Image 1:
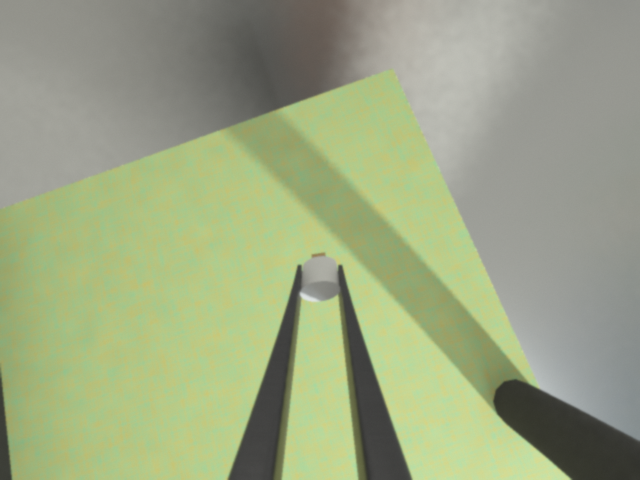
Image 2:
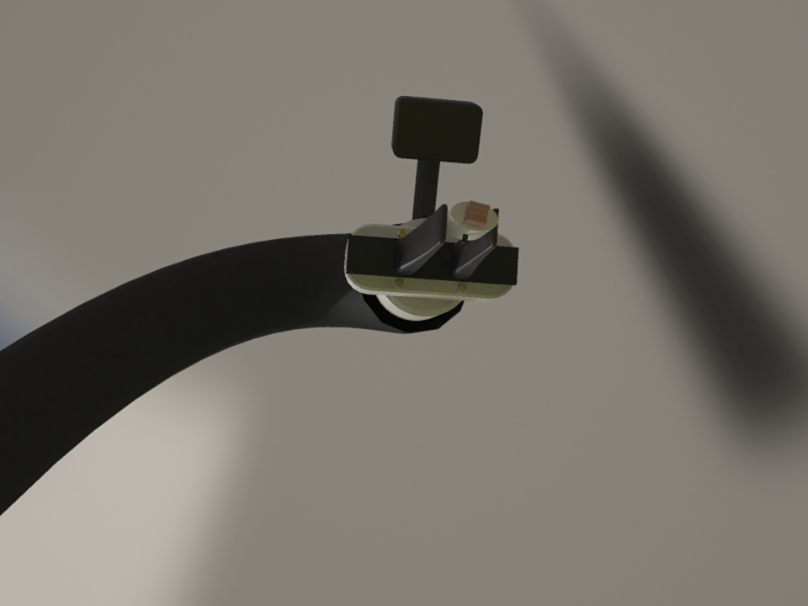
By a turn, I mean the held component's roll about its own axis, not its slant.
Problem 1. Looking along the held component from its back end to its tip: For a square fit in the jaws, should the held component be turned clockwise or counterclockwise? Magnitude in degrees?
clockwise, 9 degrees

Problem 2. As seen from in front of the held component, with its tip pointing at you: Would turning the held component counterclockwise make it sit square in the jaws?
yes

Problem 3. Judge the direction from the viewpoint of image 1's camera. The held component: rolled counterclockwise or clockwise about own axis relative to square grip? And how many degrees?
counterclockwise, 9 degrees
